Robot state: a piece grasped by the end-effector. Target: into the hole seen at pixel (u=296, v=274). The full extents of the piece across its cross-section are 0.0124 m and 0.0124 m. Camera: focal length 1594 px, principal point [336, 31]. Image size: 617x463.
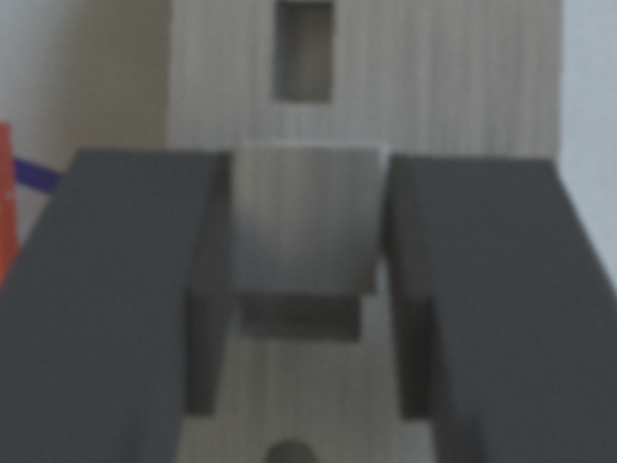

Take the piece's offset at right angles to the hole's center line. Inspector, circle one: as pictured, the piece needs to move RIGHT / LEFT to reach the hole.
Left
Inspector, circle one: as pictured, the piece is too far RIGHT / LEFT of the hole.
Right
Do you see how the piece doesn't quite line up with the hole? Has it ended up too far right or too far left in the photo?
It's ended up too far right.
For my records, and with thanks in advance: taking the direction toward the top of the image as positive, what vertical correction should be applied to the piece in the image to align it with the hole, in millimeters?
-8 mm
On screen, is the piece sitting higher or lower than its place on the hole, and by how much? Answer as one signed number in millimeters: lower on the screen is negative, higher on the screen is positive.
+8 mm
